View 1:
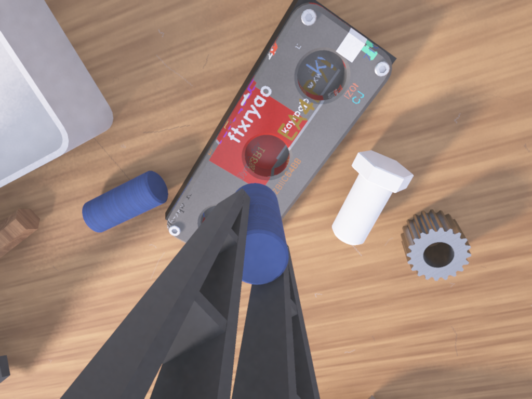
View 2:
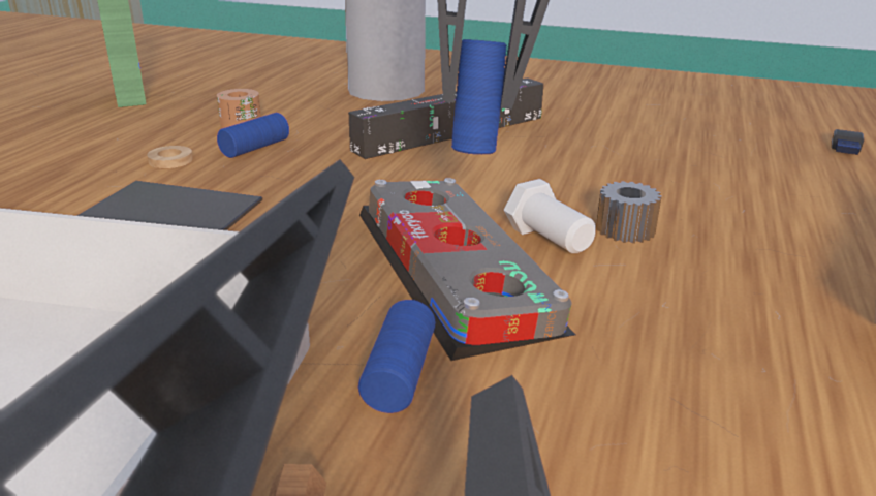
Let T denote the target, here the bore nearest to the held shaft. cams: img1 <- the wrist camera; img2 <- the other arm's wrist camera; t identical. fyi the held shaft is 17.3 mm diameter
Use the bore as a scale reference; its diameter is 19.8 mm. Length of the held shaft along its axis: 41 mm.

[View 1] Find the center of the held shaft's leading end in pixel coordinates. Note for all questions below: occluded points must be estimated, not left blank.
(254,204)

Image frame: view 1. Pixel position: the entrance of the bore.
(266,157)

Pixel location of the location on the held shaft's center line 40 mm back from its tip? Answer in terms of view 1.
(257,257)

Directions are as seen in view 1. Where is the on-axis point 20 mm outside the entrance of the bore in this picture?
(264,175)

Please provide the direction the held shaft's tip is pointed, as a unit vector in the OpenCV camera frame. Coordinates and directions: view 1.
[-0.05, -0.35, 0.94]

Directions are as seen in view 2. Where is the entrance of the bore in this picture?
(458,234)

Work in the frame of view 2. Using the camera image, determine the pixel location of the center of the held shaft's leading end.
(473,150)

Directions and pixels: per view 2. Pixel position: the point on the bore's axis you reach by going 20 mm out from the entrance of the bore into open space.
(464,189)

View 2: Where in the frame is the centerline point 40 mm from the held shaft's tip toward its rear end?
(483,43)

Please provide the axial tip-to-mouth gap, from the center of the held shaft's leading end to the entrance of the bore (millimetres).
38 mm

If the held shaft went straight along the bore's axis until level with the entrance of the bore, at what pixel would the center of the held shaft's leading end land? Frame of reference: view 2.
(461,238)

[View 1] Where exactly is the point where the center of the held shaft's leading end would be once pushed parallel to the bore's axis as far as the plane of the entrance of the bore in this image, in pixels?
(260,164)

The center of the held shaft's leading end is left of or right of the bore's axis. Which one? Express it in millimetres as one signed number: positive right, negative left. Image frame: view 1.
-2

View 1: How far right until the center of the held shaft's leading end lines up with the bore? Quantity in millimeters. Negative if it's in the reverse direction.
2

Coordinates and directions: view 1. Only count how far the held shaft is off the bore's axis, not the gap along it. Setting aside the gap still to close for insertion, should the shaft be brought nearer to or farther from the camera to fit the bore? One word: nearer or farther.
nearer

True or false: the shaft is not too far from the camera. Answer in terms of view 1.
False

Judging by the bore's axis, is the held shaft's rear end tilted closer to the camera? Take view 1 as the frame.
Yes

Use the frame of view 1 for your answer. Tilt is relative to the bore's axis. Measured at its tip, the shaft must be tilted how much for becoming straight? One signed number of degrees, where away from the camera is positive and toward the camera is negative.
-7°
